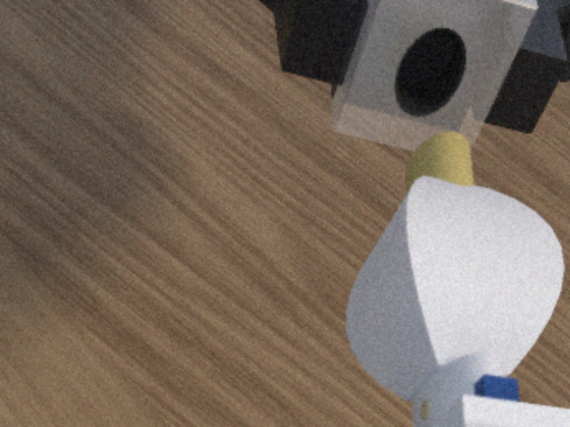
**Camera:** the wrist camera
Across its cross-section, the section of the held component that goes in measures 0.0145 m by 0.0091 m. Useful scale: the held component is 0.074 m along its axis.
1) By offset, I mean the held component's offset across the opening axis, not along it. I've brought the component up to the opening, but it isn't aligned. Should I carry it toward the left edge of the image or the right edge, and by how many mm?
The right edge, 1.2 mm

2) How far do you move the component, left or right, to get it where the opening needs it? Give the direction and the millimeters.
1.2 mm right

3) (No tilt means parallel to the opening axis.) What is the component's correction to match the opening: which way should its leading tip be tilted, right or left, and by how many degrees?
Left, 3 degrees

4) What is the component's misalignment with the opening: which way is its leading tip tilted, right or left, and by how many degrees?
Right, 3 degrees

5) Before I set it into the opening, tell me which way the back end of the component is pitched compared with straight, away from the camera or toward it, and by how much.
Away from the camera by 16°

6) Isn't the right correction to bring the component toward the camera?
Yes
